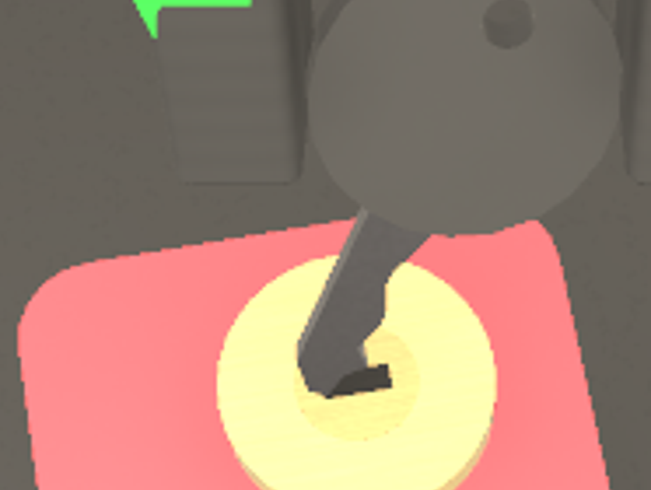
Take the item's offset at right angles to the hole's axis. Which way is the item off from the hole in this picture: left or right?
left

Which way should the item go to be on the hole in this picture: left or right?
right

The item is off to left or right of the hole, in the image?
Left

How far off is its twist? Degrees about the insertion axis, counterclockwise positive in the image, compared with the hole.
-11

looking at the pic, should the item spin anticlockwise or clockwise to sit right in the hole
anticlockwise

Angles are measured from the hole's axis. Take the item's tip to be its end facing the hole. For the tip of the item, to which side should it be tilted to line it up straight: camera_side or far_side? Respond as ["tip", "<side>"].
["tip", "far_side"]

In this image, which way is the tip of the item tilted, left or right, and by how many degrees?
Left, 29 degrees

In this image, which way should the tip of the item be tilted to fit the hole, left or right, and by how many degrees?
Right, 29 degrees

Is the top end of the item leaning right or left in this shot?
Right.

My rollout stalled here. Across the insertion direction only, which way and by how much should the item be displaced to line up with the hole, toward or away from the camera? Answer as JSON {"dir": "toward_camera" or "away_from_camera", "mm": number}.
{"dir": "away_from_camera", "mm": 1.0}

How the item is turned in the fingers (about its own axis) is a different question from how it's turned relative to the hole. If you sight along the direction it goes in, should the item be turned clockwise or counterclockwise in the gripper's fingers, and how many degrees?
Clockwise, 5 degrees

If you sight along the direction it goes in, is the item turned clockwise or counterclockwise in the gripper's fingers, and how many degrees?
Counterclockwise, 5 degrees

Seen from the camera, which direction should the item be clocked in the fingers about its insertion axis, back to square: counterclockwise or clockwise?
clockwise
